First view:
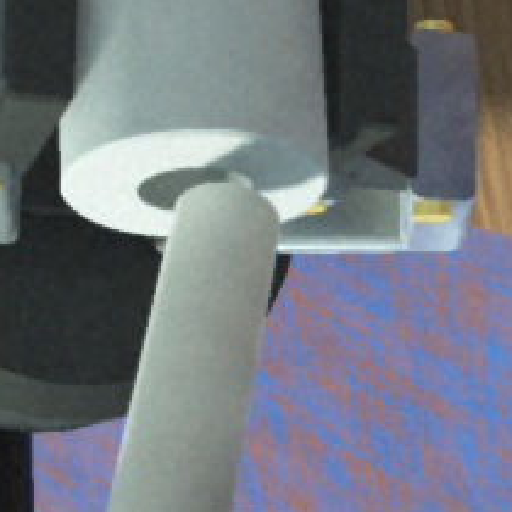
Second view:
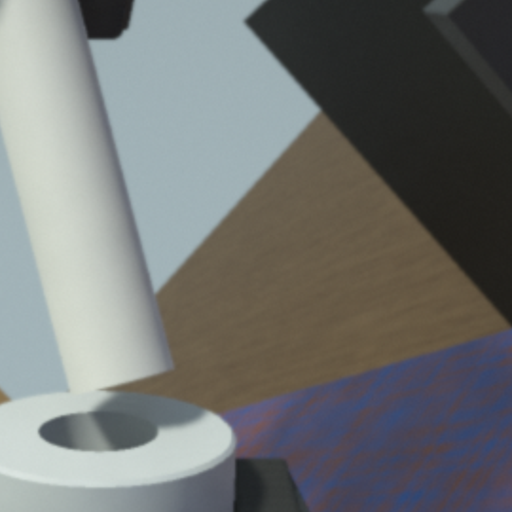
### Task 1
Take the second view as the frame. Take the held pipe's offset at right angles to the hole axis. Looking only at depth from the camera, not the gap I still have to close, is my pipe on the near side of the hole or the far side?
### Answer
It's on the far side.
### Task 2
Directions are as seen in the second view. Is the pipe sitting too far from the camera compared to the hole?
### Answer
Yes
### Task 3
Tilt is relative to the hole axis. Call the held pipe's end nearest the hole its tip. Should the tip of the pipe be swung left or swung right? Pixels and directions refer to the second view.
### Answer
It should be swung left.
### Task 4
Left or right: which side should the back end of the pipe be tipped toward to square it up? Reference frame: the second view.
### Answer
Right
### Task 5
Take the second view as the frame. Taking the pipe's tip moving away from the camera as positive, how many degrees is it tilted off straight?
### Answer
-16°
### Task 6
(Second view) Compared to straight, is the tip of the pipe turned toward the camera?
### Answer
Yes
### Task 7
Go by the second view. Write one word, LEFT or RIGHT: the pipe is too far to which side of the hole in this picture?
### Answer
RIGHT
